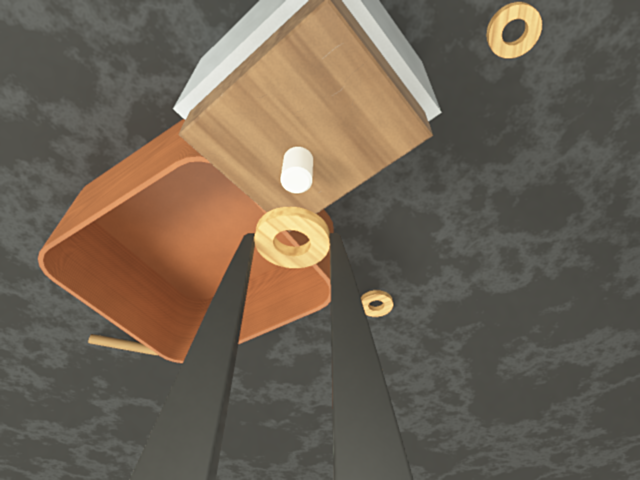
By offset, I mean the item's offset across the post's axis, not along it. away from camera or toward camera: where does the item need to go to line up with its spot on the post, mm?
toward camera, 2.4 mm
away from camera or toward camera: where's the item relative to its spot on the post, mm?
away from camera, 2.4 mm
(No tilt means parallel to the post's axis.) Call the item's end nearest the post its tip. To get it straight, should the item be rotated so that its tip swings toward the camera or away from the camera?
Away from the camera
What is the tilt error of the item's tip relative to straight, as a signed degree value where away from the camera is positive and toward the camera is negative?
-5°
